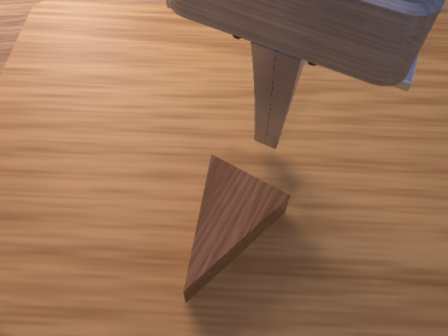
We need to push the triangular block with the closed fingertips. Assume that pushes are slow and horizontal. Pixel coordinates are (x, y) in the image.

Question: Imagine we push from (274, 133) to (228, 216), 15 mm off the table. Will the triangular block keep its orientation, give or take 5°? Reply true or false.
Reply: true
